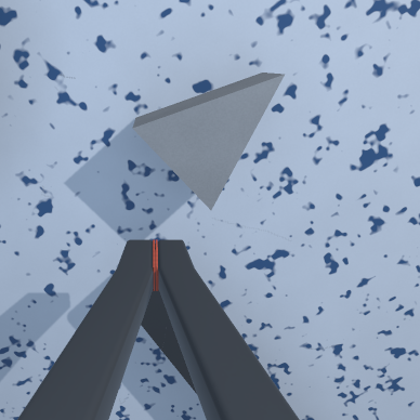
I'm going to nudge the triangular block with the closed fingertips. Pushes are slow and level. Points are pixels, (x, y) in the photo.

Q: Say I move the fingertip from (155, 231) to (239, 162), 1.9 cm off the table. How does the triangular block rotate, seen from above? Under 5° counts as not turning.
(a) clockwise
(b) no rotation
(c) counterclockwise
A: c

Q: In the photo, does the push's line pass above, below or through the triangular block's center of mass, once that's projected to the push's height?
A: Below it

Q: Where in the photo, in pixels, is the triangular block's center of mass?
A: (203, 133)

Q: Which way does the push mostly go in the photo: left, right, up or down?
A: right
